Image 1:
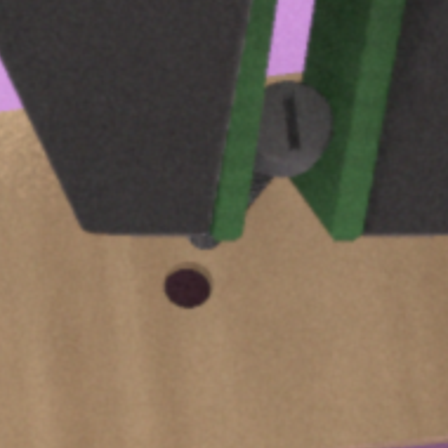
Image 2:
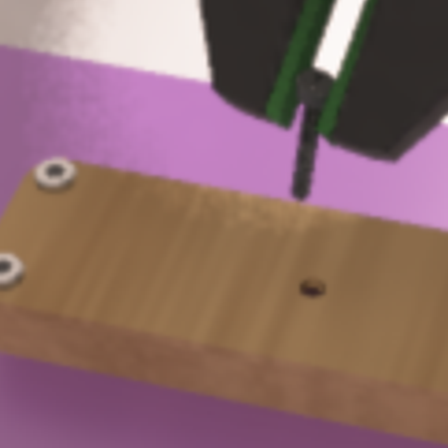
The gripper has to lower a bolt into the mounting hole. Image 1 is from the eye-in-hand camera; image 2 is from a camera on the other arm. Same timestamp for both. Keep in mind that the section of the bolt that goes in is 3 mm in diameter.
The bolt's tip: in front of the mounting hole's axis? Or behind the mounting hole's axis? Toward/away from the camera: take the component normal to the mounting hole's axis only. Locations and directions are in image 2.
in front
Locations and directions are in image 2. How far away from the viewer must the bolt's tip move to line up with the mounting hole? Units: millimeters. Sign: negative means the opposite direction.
2
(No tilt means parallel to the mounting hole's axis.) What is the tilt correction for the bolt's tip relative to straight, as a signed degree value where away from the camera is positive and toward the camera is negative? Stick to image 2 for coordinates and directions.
-4°
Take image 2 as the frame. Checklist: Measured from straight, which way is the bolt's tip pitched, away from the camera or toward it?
The tip is pitched 4° away from the camera.
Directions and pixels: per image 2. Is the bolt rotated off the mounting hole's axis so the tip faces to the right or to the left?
left
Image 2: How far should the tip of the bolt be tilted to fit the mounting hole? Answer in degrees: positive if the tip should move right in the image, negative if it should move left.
+7°
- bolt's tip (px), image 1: (204, 232)
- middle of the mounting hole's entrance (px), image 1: (188, 284)
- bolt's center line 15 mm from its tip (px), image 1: (258, 163)
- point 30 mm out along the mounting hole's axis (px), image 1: (227, 159)
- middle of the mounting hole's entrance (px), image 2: (312, 287)
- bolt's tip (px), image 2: (300, 194)
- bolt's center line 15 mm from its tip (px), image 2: (311, 120)
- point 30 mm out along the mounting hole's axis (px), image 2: (310, 139)
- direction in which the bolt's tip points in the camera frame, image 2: [-0.12, 0.60, 0.79]
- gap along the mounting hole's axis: 21 mm
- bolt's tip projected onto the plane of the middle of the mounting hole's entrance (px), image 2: (302, 296)
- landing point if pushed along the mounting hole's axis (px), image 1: (180, 311)
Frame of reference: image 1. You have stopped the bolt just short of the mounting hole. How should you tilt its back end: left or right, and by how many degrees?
Left, 8°
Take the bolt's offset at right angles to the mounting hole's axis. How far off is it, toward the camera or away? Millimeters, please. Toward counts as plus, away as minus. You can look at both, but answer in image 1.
+3 mm
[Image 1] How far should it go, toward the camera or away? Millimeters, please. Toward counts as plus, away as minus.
-3 mm
